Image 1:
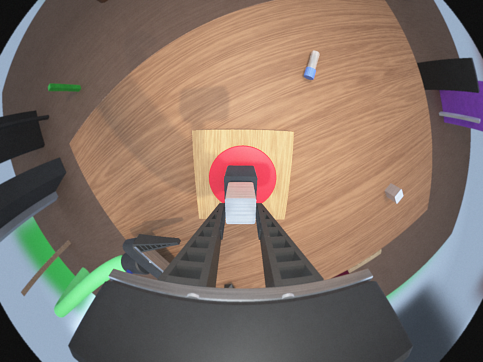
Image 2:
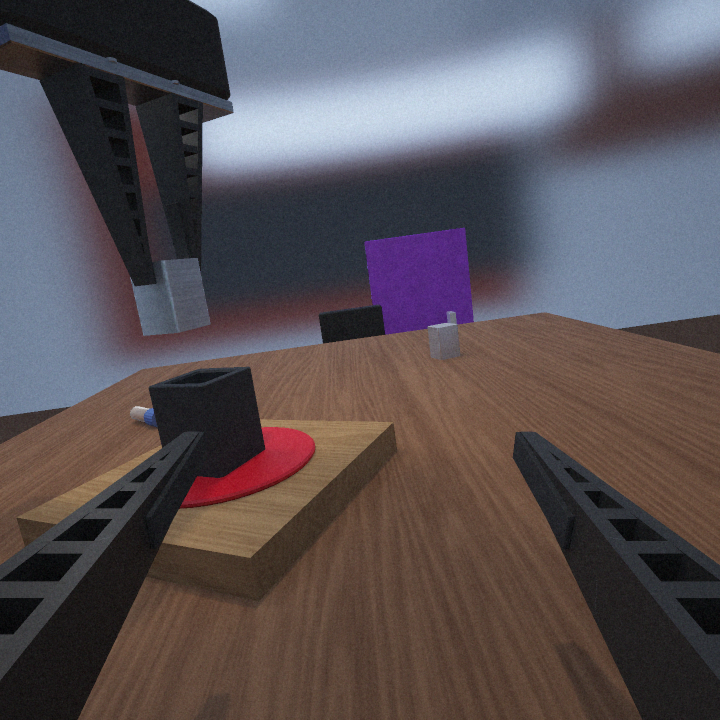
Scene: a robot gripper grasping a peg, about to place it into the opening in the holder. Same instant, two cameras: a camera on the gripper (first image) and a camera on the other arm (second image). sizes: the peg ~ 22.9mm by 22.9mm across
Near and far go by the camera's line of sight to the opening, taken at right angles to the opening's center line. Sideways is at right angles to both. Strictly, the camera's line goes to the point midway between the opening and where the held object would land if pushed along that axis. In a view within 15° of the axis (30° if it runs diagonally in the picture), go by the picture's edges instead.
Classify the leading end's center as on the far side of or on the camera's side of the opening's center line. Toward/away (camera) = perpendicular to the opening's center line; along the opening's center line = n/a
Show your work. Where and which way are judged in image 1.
Image 1: leading end at (240, 193), opening at (240, 191)
Image 2: leading end at (177, 329), opening at (200, 376)
Let g be the gap along the axis, d the offset away from image 1's camera, and s the offset to the right in image 1
s ≈ 0.1 mm
In image 1 it looks 1.9 mm out along the axis: 0.41 g + 0.91 d = 1.9
In image 2 it looks 24.1 mm out along the axis: 0.98 g - 0.12 d + 0.12 s = 24.1
Solving: g = 23.5 mm, d = -8.5 mm
Final answer: camera's side
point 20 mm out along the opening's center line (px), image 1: (240, 200)
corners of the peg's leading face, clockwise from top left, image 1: (228, 182), (253, 182), (252, 204), (228, 204)
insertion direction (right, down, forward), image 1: [0.00, -0.34, 0.94]
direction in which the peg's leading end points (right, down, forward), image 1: [0.00, -0.34, 0.94]
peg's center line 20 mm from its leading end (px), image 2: (169, 288)
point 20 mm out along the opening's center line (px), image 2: (192, 335)
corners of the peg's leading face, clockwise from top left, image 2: (141, 335), (177, 327), (212, 324), (177, 332)
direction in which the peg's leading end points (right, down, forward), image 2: [0.14, 0.97, 0.19]
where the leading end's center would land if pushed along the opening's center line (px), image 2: (187, 376)
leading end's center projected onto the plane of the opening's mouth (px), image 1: (240, 184)
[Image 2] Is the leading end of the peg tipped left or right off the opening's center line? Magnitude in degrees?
0°
